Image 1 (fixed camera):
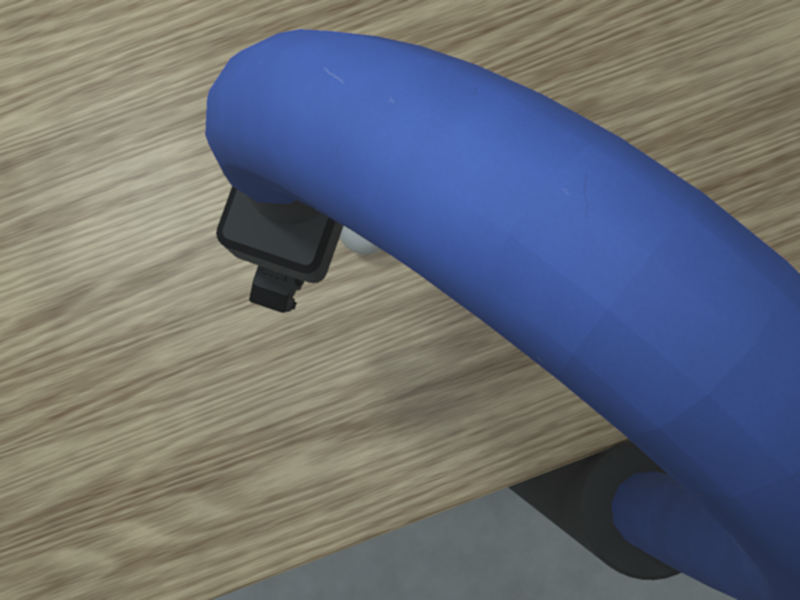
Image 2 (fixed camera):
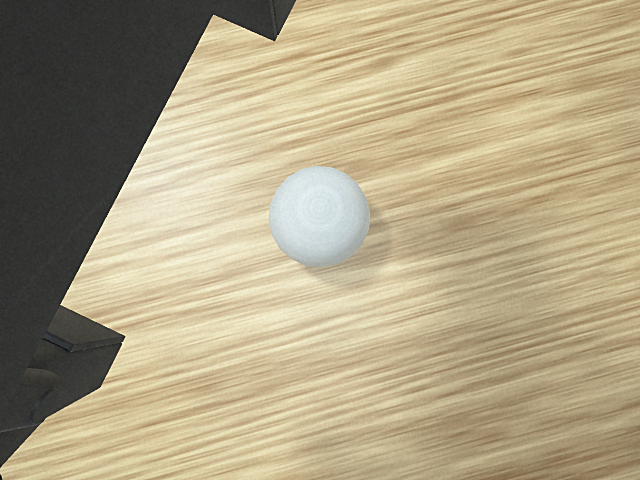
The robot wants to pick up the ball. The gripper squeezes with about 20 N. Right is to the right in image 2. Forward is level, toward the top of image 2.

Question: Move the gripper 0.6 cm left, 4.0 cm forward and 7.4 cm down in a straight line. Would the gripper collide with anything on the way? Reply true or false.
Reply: false
